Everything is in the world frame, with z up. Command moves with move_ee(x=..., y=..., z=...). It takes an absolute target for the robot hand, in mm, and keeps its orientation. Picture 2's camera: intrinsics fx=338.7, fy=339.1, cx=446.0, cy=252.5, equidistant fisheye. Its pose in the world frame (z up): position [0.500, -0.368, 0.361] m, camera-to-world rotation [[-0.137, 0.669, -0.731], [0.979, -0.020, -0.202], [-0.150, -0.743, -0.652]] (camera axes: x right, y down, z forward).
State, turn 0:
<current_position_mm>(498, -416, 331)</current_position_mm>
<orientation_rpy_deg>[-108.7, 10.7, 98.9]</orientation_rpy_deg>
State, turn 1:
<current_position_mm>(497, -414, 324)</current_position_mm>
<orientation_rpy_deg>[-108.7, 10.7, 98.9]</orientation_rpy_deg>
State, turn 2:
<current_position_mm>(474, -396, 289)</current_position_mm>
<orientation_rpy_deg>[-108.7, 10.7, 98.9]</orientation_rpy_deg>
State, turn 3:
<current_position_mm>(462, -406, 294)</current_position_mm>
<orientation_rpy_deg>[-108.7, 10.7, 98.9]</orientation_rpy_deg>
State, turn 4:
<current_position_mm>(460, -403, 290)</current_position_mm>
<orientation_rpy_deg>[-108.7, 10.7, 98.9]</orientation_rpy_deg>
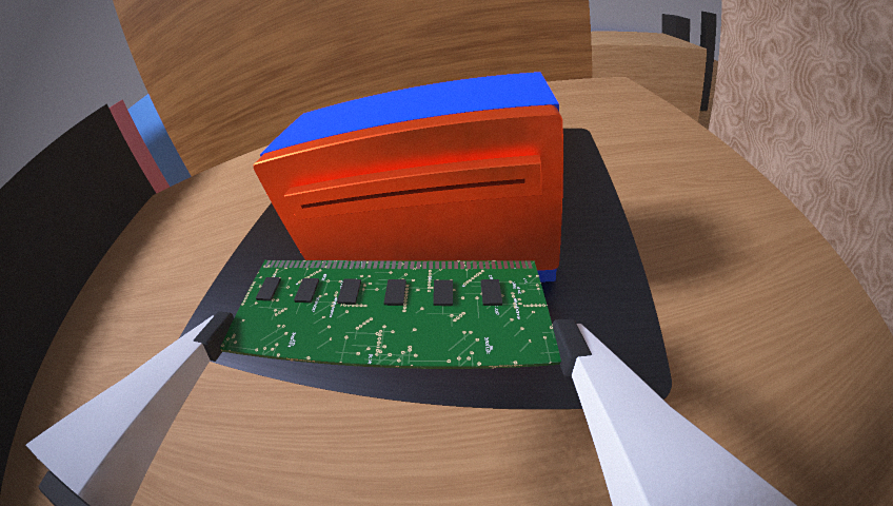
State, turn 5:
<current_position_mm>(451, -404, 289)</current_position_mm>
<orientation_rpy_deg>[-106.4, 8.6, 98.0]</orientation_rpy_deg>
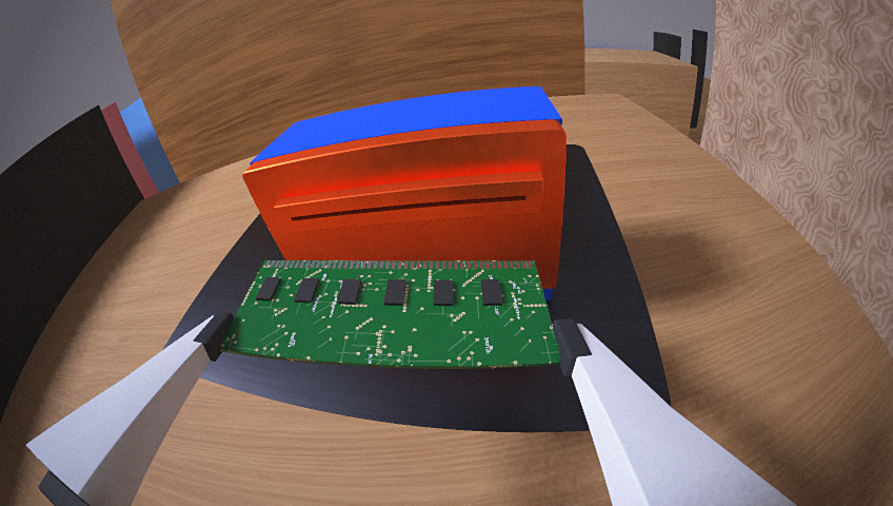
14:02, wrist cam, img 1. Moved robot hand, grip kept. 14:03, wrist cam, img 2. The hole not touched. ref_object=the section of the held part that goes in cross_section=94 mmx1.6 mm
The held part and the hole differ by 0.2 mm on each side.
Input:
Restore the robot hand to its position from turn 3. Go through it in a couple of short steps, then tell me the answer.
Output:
Now at (451, -404, 289)
Move by (11, -2, 5)
x: 451 + 11 = 462
y: -404 - 2 = -406
z: 289 + 5 = 294
Answer: move_ee(x=462, y=-406, z=294)
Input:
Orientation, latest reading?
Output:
[-106.4, 8.6, 98.0]
